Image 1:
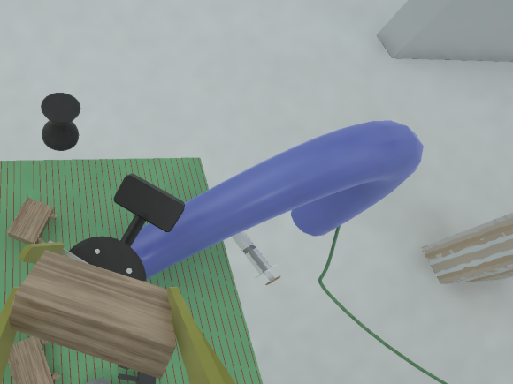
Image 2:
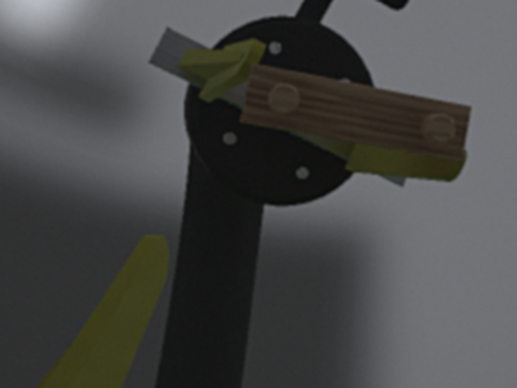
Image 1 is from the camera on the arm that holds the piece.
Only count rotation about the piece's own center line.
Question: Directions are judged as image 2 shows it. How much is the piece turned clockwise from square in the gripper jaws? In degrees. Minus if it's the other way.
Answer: -16
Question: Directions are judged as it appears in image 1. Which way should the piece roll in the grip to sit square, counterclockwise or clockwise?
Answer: Counterclockwise
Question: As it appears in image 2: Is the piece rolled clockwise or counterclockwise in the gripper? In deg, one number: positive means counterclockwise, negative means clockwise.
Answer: 16
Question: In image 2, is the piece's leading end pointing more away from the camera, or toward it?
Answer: Toward
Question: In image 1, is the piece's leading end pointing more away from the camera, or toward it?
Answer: Away
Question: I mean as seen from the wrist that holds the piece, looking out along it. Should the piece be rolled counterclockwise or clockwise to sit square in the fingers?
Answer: Counterclockwise
